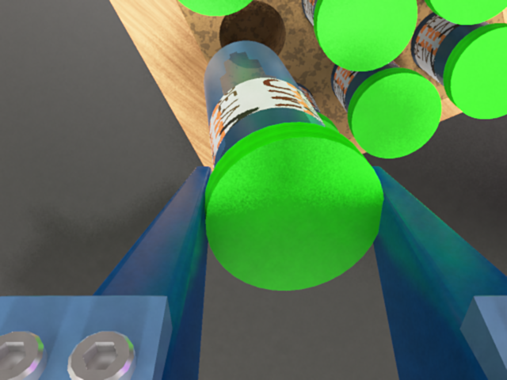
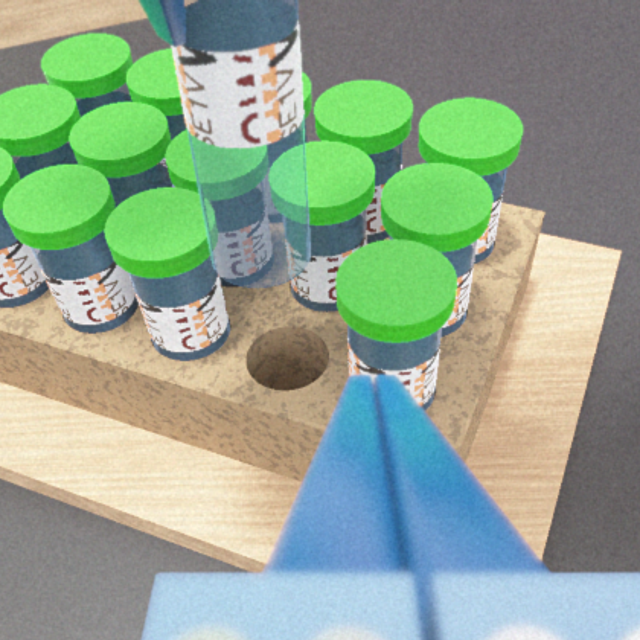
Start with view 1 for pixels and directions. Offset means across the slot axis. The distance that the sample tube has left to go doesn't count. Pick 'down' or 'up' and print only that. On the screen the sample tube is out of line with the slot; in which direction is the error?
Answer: down

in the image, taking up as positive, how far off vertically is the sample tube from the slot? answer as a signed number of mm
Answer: -2.9 mm

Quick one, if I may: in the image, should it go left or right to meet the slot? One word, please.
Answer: right

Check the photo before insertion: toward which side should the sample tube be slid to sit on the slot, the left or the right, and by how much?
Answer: The right, 5.9 mm

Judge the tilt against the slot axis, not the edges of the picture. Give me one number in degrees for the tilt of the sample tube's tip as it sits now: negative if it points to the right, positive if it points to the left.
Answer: +3°

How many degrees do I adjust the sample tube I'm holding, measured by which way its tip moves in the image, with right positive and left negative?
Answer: 3°

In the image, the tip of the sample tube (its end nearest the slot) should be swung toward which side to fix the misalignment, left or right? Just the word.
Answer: right
